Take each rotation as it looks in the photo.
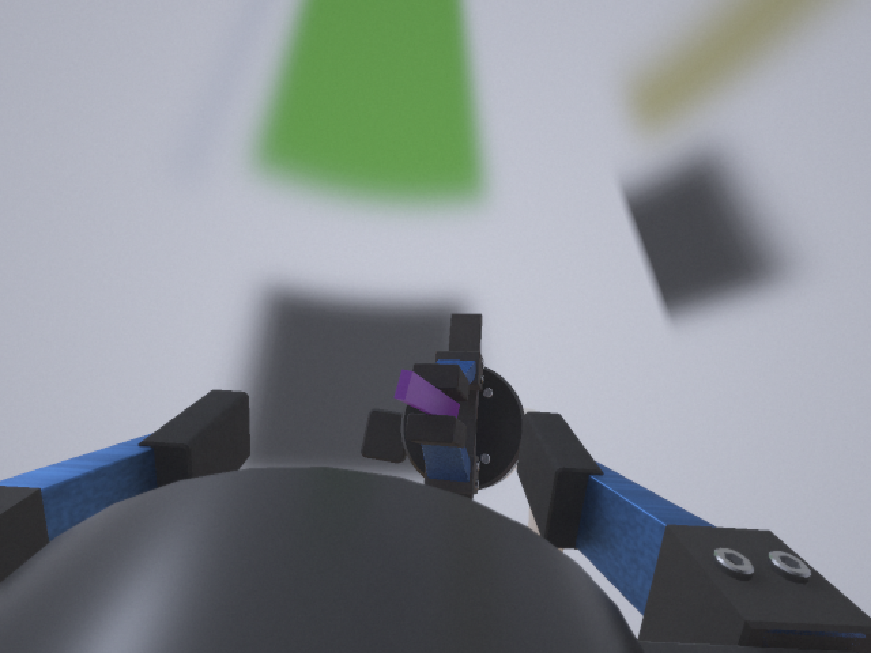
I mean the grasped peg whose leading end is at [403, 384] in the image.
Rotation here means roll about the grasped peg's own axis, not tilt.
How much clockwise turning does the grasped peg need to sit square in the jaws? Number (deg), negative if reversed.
-10
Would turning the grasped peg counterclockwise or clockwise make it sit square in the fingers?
Counterclockwise
